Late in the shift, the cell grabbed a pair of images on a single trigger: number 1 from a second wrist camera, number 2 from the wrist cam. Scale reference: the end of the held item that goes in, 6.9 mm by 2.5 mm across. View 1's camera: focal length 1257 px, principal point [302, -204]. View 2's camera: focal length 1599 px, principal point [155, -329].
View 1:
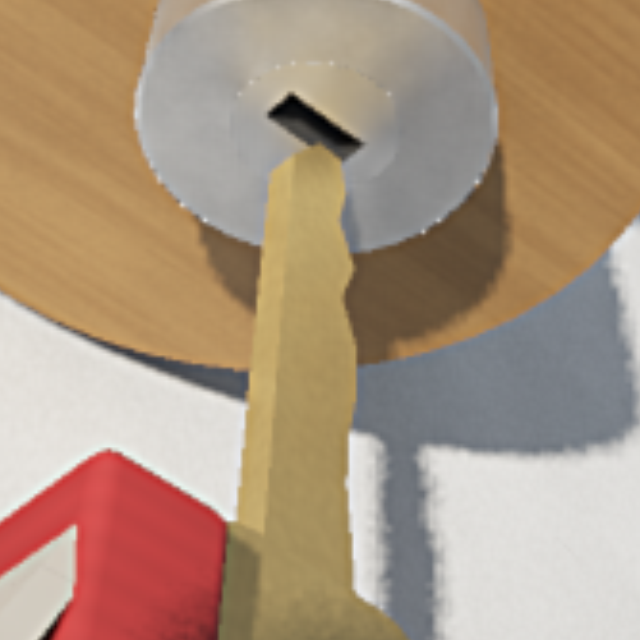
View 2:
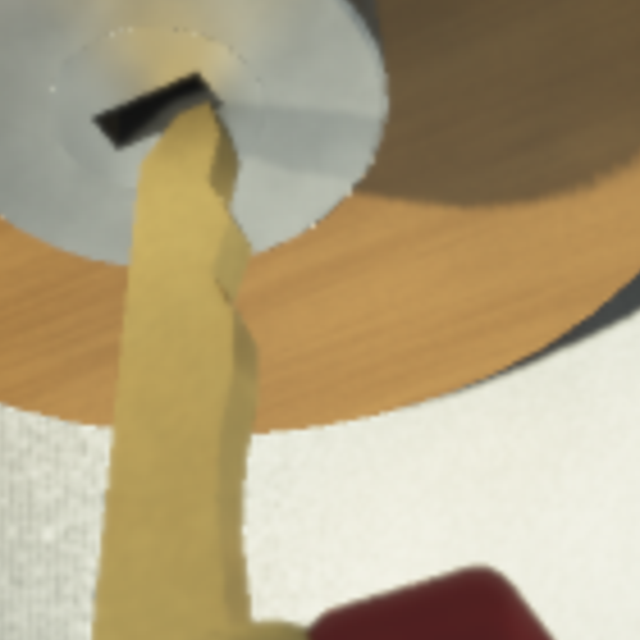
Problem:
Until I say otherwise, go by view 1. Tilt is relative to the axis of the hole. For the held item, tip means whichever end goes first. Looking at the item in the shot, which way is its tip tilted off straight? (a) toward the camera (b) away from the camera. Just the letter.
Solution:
b
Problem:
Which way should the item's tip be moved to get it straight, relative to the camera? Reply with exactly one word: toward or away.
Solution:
toward
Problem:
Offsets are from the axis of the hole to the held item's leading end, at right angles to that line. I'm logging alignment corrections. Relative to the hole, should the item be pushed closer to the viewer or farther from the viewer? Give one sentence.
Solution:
It should be pushed closer to the viewer.
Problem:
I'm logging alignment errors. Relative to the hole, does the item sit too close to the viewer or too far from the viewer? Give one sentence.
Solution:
It sits too far from the viewer.
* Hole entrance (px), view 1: [315, 129]
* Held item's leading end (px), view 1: [318, 160]
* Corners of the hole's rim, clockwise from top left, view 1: [264, 114], [291, 91], [365, 144], [338, 166]
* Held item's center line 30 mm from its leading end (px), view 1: [297, 547]
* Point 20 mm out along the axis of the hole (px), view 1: [301, 361]
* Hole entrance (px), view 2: [157, 110]
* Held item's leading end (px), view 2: [204, 122]
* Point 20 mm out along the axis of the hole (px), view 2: [143, 408]
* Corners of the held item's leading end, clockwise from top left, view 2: [178, 113], [209, 101], [230, 131], [199, 142]
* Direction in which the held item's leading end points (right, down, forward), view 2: [0.07, -0.46, 0.88]
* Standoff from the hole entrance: 0 mm
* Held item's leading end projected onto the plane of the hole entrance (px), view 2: [204, 120]
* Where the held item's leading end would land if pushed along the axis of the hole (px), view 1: [318, 158]
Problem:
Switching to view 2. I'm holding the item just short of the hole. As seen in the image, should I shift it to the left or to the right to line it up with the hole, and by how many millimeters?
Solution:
To the left, 3 mm
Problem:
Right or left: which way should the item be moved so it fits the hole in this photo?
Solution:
left
